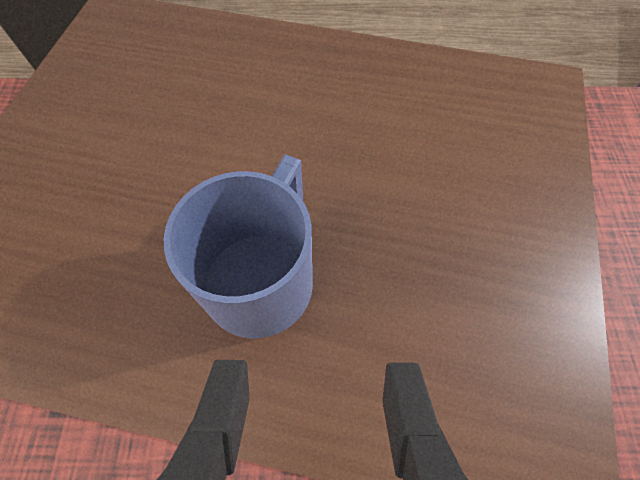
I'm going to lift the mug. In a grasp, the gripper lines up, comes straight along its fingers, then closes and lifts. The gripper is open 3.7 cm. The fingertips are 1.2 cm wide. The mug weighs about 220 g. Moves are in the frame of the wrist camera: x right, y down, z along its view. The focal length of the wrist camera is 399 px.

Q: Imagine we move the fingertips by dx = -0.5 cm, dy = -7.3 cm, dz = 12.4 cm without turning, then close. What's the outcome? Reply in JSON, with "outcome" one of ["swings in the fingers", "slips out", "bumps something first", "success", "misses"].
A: {"outcome": "slips out"}
